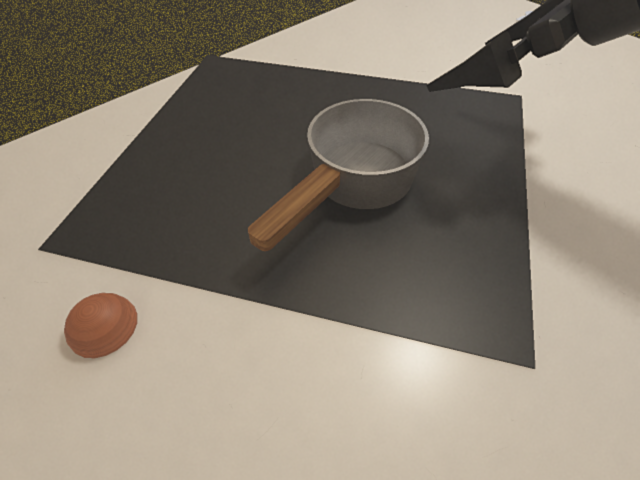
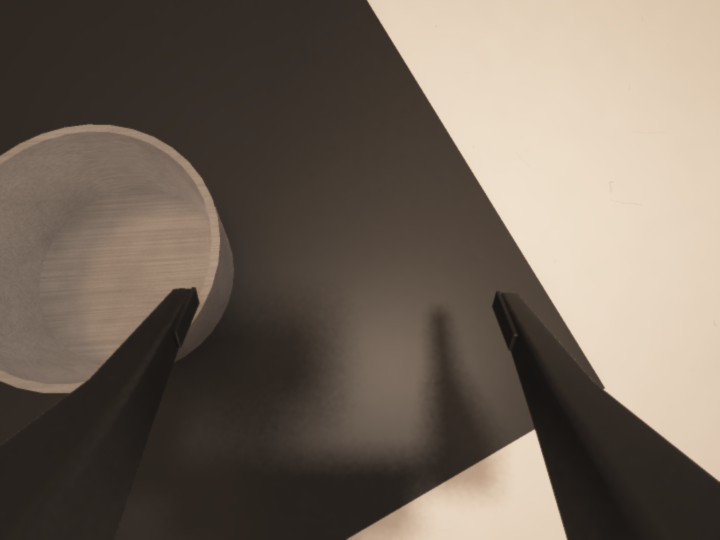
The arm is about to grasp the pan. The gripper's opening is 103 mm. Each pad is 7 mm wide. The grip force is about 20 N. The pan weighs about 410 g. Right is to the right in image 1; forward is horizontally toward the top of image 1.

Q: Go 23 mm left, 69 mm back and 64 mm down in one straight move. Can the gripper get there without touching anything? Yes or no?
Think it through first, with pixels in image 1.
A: Path of the gripper's tip: (459, 64) to (436, 158)
Height above the table: 86 mm to 22 mm
After 50 mm, a finger hits the pan at (424, 140).
Answer: No
